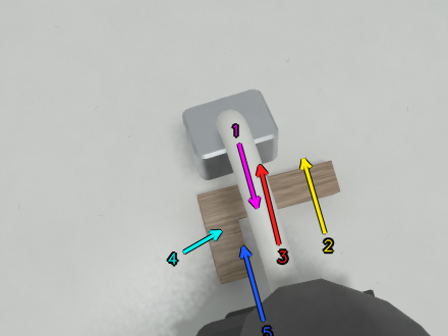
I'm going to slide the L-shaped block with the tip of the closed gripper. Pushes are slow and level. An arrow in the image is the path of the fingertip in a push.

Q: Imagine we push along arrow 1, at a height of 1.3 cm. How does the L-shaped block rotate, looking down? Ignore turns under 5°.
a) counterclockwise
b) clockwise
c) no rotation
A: c
